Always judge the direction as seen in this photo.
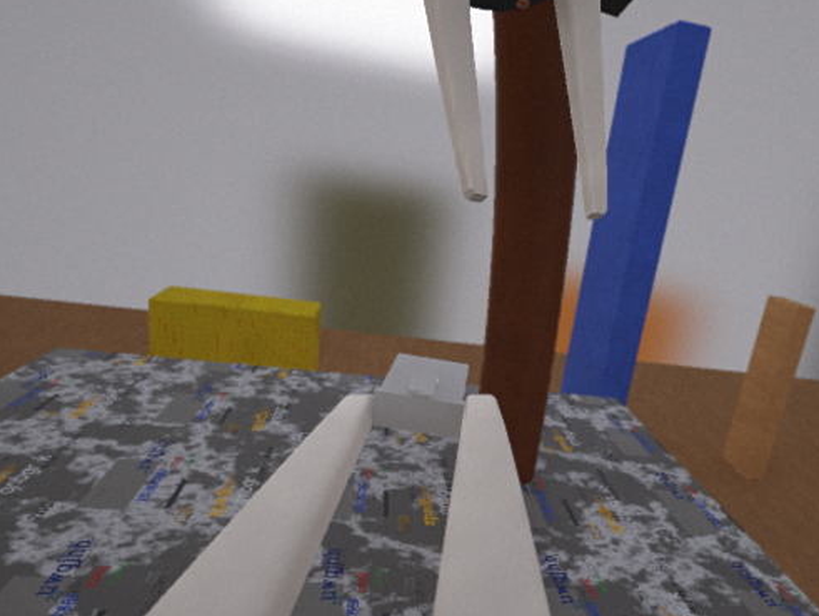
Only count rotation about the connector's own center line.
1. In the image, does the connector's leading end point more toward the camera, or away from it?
Away

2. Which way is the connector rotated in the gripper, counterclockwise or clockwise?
Clockwise
